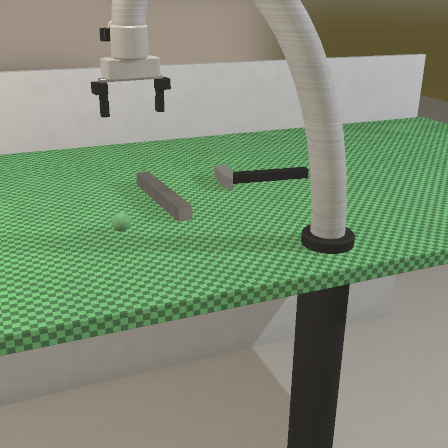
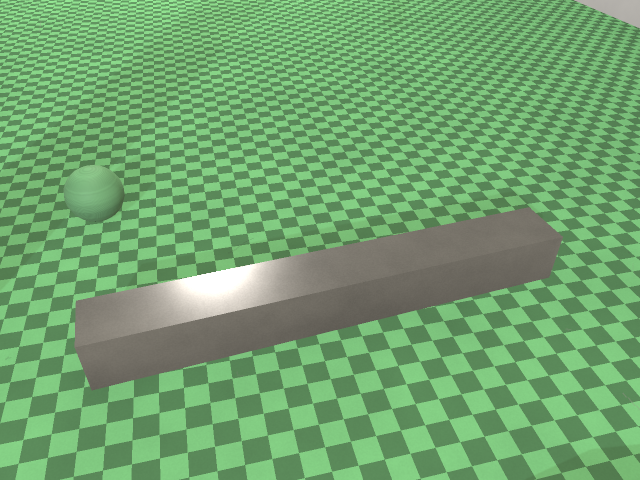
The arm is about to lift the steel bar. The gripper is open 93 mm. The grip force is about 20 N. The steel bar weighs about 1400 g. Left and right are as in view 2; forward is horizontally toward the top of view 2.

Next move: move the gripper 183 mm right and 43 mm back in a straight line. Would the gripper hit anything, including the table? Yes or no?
No
